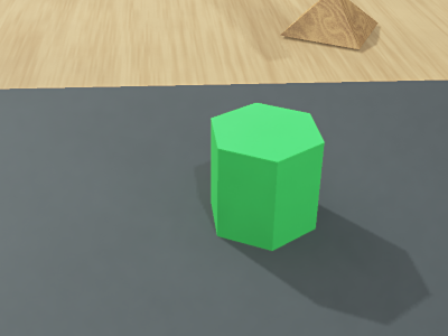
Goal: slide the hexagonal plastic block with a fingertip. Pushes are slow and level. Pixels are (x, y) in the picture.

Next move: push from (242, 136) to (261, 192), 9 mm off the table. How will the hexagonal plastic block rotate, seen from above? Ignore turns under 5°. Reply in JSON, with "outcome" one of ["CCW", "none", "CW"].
{"outcome": "none"}

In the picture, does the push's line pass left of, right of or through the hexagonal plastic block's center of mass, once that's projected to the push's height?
Through it

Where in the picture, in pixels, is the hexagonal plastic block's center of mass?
(264, 174)
